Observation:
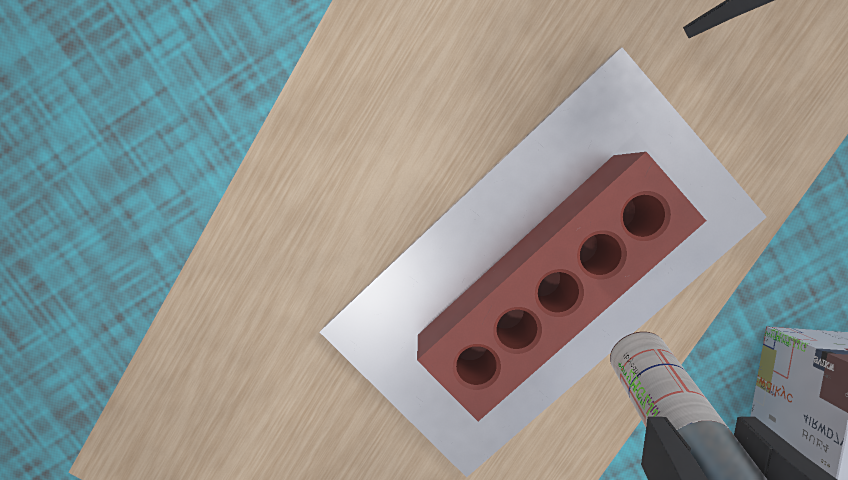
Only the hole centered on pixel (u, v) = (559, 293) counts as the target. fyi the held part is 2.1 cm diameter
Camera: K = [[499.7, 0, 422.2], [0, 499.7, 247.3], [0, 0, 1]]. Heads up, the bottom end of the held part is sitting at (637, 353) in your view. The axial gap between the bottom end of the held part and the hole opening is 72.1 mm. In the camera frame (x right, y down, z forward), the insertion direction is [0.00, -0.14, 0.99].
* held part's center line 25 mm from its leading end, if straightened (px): (669, 380)

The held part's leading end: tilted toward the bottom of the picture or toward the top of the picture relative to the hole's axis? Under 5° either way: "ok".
up

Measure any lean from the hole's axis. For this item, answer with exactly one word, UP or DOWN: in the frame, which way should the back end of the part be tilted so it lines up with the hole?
UP
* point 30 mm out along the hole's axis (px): (576, 308)
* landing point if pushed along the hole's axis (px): (578, 305)
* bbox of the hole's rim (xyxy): [538, 272, 580, 313]

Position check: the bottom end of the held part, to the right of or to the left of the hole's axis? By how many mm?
10.2 mm right
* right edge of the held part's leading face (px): (664, 353)
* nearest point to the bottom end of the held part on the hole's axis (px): (611, 337)
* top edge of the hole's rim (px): (560, 272)
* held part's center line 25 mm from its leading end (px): (667, 400)

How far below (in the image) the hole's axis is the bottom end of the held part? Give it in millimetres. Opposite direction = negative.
6.4

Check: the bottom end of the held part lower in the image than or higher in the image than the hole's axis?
lower
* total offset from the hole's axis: 12.1 mm
